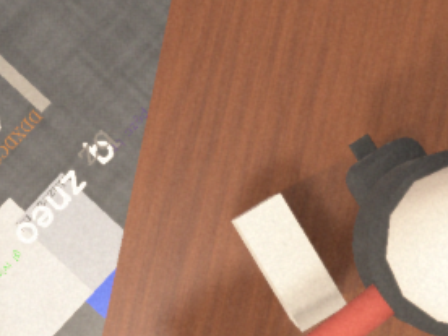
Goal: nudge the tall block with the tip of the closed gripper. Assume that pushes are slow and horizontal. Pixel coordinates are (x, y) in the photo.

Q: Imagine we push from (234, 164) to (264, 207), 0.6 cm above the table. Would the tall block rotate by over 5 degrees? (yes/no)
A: no
